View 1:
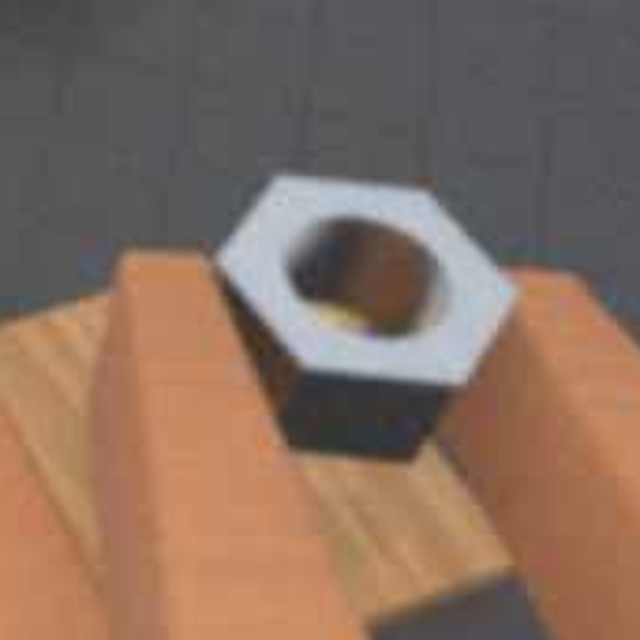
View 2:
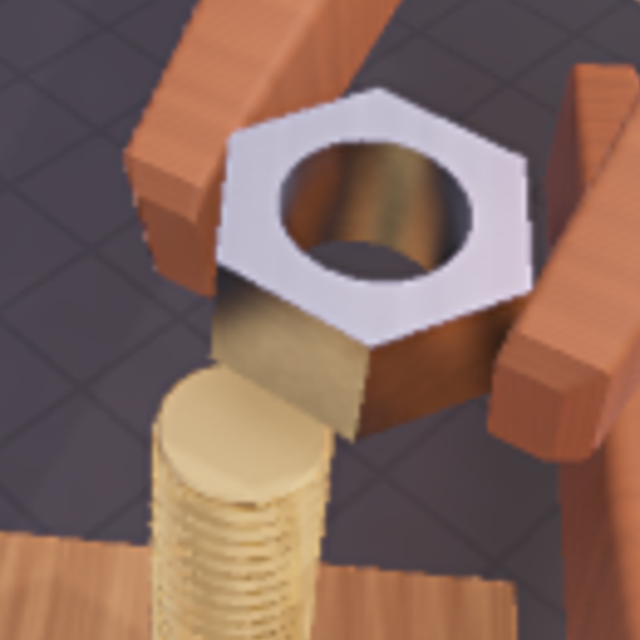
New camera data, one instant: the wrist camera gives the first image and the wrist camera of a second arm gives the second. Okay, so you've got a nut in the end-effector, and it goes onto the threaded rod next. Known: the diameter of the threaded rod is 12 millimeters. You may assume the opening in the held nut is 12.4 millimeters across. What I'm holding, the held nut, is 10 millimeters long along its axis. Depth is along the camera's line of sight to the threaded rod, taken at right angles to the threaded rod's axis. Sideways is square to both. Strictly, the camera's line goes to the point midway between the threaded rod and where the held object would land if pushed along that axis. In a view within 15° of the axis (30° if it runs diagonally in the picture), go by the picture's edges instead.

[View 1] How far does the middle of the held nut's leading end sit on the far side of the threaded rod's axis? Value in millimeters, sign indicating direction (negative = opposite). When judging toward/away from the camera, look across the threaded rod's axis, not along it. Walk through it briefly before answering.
View 1: leading end at (321, 362), threaded rod at (316, 266)
View 2: leading end at (358, 309), threaded rod at (242, 427)
Let g be the gap along the axis, d the offset away from view 1's camera, and s the offset to the right in view 1
s ≈ 4.3 mm
In view 1 it looks -6.4 mm out along the axis: 0.71 g + 0.7 d - 0.01 s = -6.4
In view 2 it looks 8.5 mm out along the axis: 0.62 g - 0.4 d + 0.67 s = 8.5
Solving: g = 1.9 mm, d = -11.0 mm
So: -11.0
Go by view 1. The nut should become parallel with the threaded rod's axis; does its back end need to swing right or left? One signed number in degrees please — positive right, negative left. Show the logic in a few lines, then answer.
Leading end at (321, 362)
10 mm back along its center line: (366, 278)
If it were straight, that would be at (373, 283)
The difference has a component of 8.6 px left
At about 14.11 px/mm, that's 8.6 / 14.11 = 0.6 mm
Its back end leans asin(0.6 / 10) = 3° that way, so its leading end points right
So: 3
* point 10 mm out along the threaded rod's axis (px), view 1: (364, 186)
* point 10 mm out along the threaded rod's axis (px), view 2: (248, 324)
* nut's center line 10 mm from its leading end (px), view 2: (374, 210)
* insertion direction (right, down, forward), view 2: [0.01, 0.73, 0.69]
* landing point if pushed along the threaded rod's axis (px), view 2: (355, 329)
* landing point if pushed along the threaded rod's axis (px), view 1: (312, 377)
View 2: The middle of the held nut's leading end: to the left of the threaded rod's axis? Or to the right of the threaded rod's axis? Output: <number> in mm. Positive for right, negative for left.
6.8
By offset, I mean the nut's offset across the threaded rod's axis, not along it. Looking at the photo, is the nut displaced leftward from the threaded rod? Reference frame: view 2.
No
